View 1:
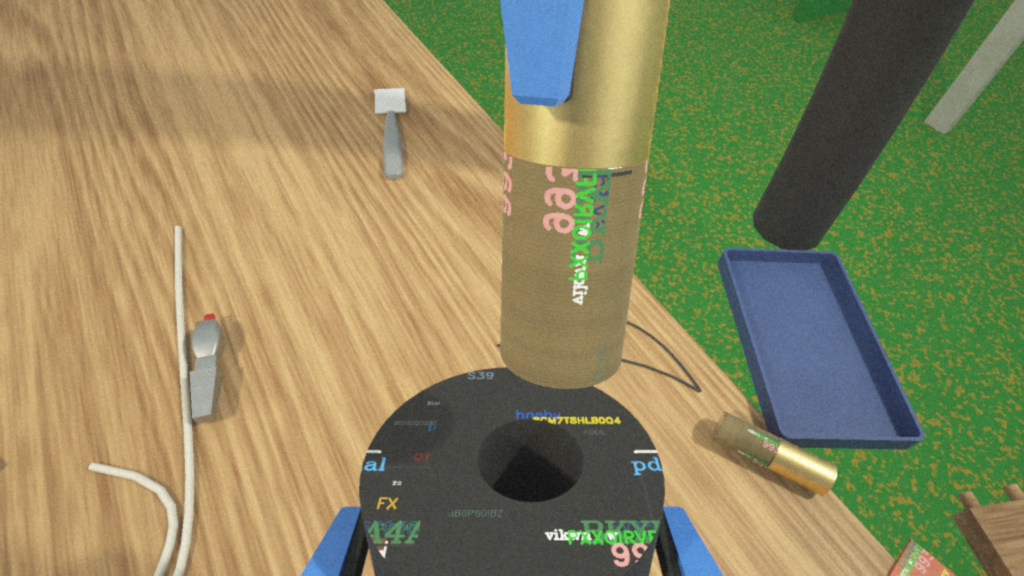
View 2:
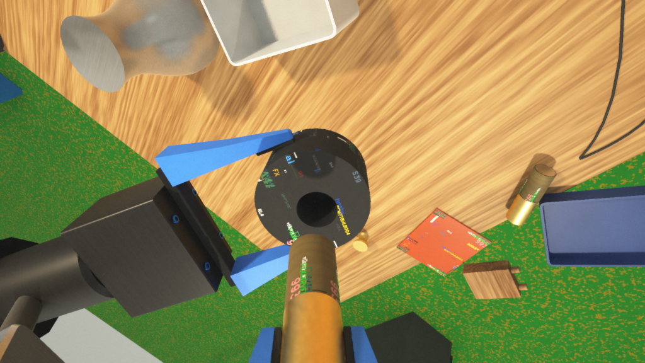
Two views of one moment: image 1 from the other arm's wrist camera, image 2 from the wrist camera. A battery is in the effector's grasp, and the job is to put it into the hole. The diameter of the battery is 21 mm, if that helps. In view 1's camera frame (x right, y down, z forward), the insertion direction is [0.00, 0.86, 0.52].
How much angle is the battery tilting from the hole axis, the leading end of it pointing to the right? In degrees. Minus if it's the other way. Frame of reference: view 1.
-1
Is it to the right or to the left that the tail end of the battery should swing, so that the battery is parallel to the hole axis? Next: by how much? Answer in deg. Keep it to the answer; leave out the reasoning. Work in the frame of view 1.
1 deg left
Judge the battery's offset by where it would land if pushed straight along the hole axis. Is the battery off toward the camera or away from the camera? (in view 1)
toward the camera
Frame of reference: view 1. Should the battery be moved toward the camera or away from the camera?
away from the camera
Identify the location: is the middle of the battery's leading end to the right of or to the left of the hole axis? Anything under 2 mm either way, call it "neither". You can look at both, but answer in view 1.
Right
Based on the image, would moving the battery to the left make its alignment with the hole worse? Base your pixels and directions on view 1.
No
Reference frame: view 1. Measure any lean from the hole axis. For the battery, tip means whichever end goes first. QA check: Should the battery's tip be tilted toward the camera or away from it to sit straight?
The tip should be tilted 5° away from the camera.
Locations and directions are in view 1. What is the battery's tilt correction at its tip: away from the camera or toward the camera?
The tip needs 5° away from the camera.
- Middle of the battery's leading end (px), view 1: x=560, y=353
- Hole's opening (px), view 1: x=530, y=457
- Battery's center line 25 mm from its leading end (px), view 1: x=570, y=217
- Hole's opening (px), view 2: x=316, y=210
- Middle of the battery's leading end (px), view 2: x=312, y=252
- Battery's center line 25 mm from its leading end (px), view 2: x=312, y=292
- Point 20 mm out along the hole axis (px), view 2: x=314, y=232
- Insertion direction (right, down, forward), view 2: [0.05, -0.46, 0.89]
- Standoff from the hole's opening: 28 mm
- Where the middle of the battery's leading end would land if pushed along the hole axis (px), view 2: x=316, y=218
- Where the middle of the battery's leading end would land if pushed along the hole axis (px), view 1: x=554, y=465
